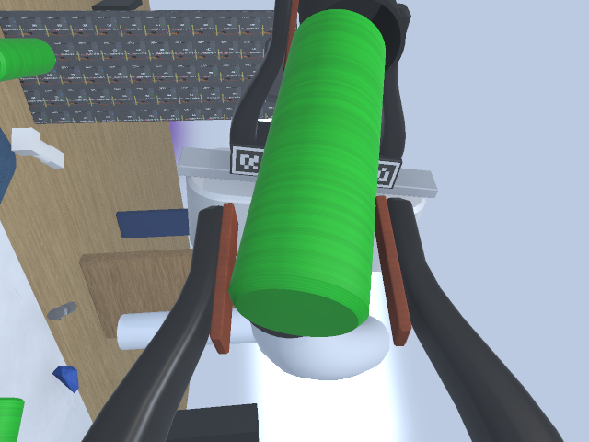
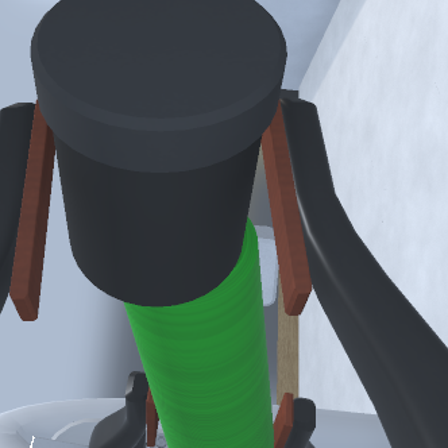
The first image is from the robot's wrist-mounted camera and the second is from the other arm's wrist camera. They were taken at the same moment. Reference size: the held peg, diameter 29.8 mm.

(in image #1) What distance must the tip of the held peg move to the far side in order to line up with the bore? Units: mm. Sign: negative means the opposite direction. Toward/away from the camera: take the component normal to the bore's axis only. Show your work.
Tip at (338, 50), bore at (352, 46)
Gap along the axis ≈ 3.8 mm
Pushed straight in, it lands at (337, 44)
Its miss has a component of 5.8 px to the near side
Scale that way ≈ 2.85 px/mm
Offset = 5.8 / 2.85 = 2.0 mm
Final answer: 2.0
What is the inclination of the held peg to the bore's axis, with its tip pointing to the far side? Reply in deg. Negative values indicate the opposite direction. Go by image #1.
-3
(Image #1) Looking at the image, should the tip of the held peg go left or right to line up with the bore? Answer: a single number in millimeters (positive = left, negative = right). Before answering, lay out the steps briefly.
Tip at (338, 50), bore at (352, 46)
Gap along the axis ≈ 3.8 mm
Pushed straight in, it lands at (337, 44)
Its miss has a component of 15.1 px left
Scale that way ≈ 3.14 px/mm
Offset = 15.1 / 3.14 = 4.8 mm
Final answer: -4.8
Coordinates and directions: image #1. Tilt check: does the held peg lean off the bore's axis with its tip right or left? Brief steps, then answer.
Tip at (338, 50)
50 mm back along its center line: (319, 171)
If it were straight, that would be at (355, 161)
The difference has a component of 37.8 px left
At about 4.0 px/mm, that's 37.8 / 4.0 = 9.4 mm
Its rear end leans asin(9.4 / 50) = 11° that way, so its tip points right
Final answer: right
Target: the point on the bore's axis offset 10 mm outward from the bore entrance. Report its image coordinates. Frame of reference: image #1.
(356, 63)
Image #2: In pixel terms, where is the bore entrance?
(156, 228)
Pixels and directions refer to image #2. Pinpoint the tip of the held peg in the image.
(182, 239)
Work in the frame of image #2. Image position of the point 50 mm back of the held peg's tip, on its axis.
(208, 372)
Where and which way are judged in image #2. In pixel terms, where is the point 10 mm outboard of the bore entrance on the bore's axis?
(156, 257)
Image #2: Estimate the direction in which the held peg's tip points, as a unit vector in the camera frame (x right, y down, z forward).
[-0.14, -0.77, -0.62]
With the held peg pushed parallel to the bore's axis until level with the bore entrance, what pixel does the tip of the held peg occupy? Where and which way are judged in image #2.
(183, 227)
